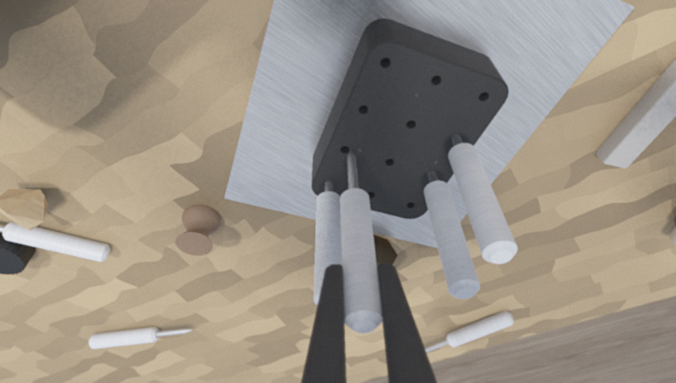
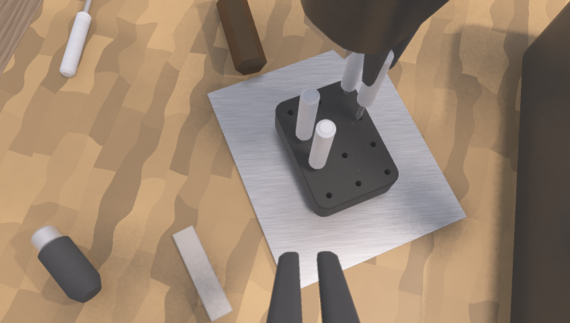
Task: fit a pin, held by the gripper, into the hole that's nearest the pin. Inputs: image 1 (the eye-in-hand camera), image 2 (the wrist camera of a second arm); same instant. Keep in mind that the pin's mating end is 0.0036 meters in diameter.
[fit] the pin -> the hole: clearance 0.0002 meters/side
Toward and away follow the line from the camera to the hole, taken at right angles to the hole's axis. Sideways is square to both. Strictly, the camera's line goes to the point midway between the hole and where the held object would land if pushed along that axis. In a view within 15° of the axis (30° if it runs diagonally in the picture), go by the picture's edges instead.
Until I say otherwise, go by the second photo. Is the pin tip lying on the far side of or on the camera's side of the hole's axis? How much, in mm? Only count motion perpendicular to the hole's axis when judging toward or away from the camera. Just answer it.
2.3 mm to the camera's side
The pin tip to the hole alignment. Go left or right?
Right
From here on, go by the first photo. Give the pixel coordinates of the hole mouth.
[344, 149]
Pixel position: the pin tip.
[350, 149]
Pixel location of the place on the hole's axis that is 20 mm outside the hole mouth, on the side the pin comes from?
[346, 181]
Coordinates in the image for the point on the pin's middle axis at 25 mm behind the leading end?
[353, 190]
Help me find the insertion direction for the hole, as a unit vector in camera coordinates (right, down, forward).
[-0.02, -0.67, 0.74]
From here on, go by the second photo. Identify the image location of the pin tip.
[357, 120]
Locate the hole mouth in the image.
[359, 117]
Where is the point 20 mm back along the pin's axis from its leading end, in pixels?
[362, 106]
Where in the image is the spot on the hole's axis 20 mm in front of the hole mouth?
[365, 103]
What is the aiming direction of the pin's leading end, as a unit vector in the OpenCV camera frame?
[-0.03, 0.34, 0.94]
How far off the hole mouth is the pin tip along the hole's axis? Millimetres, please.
0.2 mm
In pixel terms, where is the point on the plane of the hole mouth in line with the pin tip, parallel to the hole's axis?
[356, 120]
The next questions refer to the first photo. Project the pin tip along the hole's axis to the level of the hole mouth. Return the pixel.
[350, 149]
